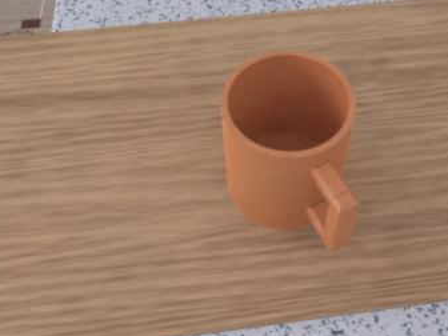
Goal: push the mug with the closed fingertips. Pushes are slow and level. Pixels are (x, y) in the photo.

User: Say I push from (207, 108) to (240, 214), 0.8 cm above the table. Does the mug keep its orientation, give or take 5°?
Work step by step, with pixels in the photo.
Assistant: In the photo, it goes mostly down.
The center of mass is at (290, 155). Projected to the push's height, it's at (289, 179).
The push's line passes left of the center of mass.
Pushing down, left of the center of mass, turns it counterclockwise.
Answer: No.
